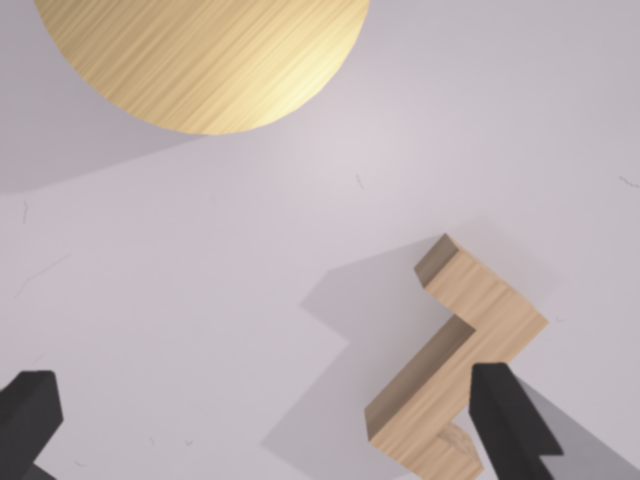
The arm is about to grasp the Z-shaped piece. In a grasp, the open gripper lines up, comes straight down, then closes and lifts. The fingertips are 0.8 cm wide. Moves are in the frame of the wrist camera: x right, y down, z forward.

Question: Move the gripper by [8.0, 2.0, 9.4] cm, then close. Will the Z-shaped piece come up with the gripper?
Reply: No

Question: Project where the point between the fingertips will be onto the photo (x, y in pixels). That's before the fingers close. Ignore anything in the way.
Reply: [518, 374]
